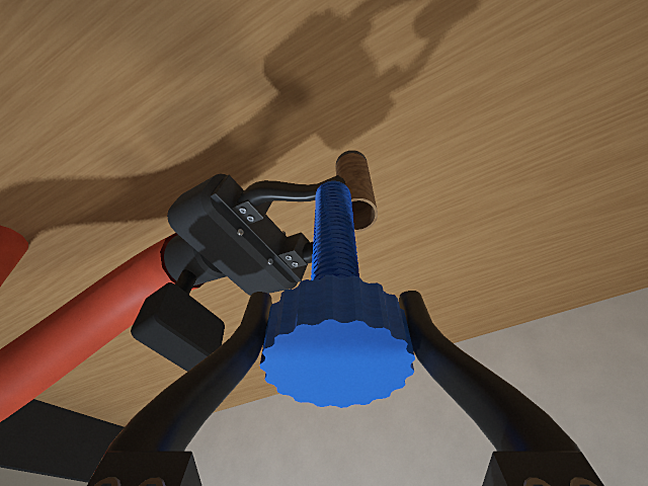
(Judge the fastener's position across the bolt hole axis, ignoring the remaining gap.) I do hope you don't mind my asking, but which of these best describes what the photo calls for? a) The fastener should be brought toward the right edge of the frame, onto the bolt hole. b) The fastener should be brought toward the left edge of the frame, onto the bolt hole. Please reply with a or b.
a

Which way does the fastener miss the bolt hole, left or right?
left

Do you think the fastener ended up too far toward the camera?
Yes

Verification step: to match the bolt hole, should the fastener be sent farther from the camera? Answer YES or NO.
YES

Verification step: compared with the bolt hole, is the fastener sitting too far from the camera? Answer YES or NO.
NO
